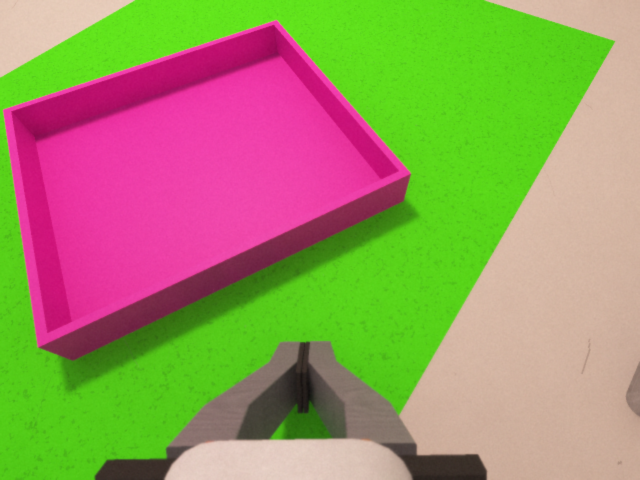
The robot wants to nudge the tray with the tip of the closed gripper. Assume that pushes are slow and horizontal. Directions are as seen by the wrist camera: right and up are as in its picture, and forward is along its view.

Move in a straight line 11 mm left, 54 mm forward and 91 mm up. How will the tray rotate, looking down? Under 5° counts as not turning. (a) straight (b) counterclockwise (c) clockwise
b
